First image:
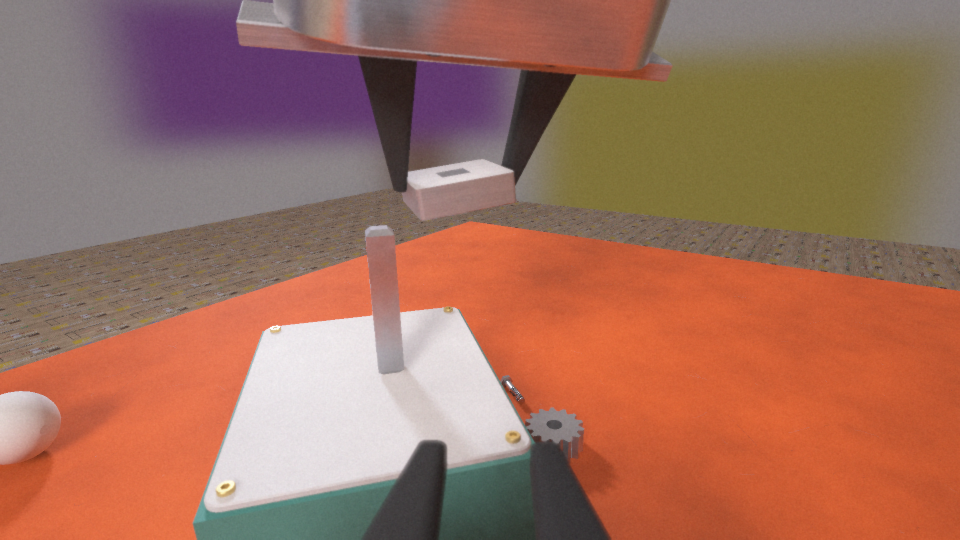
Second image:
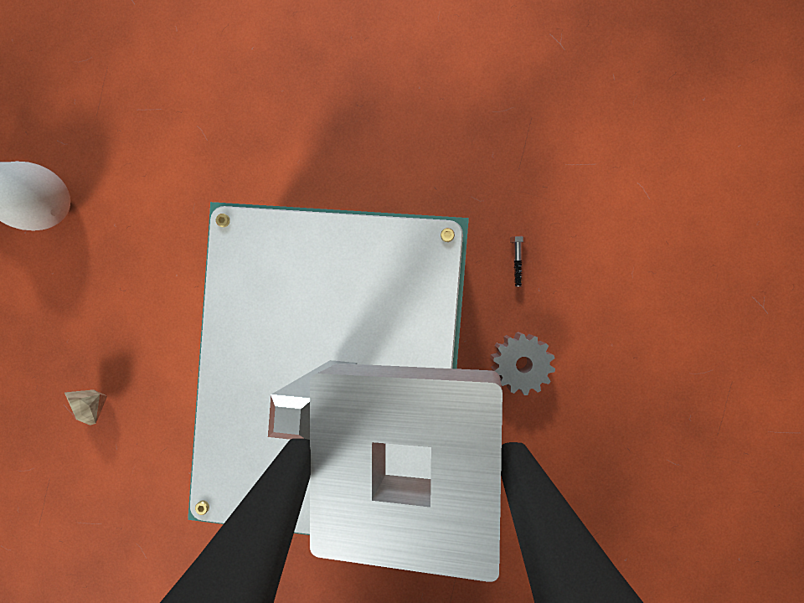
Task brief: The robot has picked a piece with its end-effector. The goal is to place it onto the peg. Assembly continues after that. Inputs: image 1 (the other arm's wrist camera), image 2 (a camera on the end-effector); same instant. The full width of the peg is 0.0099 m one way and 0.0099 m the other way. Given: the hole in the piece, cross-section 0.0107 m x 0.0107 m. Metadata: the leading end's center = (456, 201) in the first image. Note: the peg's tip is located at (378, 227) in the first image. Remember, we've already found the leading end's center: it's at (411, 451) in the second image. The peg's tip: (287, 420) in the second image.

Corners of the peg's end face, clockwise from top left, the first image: (370, 226), (386, 225), (387, 228), (370, 230)
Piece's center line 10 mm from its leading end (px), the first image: (453, 174)
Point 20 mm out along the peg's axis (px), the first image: (374, 171)
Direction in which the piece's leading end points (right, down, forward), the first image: [0.11, 0.92, 0.39]
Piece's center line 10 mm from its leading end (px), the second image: (401, 472)
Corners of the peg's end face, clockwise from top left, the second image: (275, 406), (300, 408), (298, 434), (273, 432)
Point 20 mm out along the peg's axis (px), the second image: (247, 452)
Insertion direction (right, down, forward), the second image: [0.08, -0.01, 1.00]
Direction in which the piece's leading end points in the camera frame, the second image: [0.20, -0.04, 0.98]
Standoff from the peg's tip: 7.9 mm
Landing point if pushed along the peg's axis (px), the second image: (413, 438)
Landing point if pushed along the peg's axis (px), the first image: (457, 222)
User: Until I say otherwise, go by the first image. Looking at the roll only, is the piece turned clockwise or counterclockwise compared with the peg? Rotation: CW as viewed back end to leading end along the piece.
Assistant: Counterclockwise
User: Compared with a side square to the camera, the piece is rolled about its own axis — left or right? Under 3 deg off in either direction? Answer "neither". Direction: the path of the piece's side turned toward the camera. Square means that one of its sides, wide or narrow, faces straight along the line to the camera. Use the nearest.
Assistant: Right
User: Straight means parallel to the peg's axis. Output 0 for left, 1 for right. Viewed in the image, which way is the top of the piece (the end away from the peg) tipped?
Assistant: 0
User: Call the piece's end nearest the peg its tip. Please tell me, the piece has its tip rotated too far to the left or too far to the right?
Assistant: Too far to the right.
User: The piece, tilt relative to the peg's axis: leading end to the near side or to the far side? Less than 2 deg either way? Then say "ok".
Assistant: Far side
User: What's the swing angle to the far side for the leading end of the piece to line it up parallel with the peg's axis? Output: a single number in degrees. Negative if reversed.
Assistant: -3
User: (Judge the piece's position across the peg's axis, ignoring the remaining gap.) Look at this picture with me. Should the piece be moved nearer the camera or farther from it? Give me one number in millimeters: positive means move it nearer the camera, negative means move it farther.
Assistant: +2.5 mm
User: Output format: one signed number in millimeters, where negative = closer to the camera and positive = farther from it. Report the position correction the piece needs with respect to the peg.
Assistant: -2.5
